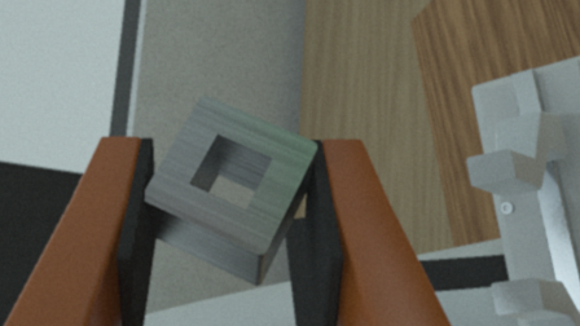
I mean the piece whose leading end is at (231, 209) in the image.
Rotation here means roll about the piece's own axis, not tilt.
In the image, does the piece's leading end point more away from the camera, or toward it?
Away
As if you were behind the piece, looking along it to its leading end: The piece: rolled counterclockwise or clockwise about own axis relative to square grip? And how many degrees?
Clockwise, 26 deg
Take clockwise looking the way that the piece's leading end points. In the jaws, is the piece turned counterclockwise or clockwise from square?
Clockwise
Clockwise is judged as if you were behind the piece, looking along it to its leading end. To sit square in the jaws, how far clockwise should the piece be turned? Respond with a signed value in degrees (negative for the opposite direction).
-26
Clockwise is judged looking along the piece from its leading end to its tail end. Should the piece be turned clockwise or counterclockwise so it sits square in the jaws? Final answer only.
Clockwise
